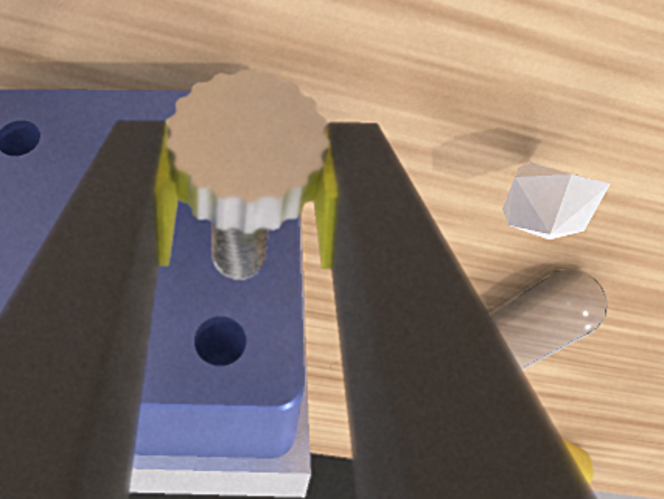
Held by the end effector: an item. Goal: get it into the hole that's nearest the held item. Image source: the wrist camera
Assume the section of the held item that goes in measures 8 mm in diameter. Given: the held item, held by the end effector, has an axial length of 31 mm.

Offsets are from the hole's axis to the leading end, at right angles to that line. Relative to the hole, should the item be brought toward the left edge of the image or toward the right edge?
It should be brought toward the left edge.
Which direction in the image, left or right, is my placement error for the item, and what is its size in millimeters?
Right, 3 mm
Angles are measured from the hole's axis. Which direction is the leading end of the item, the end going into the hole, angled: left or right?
left
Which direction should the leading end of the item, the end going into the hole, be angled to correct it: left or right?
right
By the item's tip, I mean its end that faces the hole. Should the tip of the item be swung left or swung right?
It should be swung right.
